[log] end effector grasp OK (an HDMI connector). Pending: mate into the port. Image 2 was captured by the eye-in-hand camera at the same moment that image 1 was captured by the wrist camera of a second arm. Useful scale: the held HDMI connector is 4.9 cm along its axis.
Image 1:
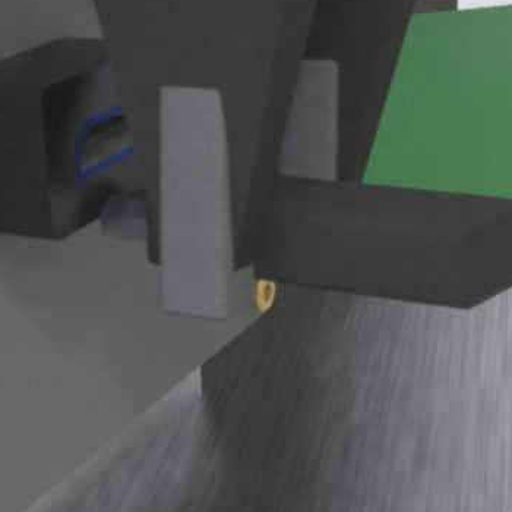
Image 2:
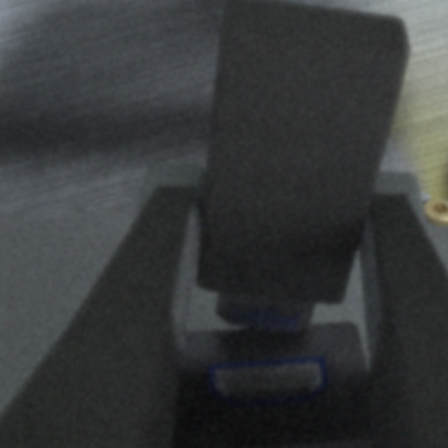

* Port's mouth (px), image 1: (111, 136)
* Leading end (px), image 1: (134, 207)
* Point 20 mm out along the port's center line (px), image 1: (256, 148)
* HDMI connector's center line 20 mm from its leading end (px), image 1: (270, 224)
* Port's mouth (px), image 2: (269, 381)
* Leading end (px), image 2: (262, 317)
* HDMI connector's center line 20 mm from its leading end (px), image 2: (280, 219)
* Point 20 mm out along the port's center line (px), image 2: (272, 281)
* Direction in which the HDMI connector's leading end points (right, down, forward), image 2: [-0.12, 0.82, 0.57]
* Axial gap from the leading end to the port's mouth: 2.4 mm
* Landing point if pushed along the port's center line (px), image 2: (262, 328)
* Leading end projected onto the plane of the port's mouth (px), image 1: (117, 206)
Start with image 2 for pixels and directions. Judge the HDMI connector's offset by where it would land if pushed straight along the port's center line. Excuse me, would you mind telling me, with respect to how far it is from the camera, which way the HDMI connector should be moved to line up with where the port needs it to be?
Nearer the camera
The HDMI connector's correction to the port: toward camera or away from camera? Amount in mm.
Toward camera, 9.0 mm.
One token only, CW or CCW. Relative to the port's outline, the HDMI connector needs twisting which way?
CCW
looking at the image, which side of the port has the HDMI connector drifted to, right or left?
left
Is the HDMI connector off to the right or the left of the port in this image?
The left
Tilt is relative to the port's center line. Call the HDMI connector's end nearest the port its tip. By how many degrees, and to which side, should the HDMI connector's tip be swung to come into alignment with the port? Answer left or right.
6.0 degrees, right
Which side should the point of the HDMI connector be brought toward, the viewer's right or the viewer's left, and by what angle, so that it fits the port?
The viewer's right, 6.0°
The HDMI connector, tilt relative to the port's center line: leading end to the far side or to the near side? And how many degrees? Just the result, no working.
1.0° to the far side
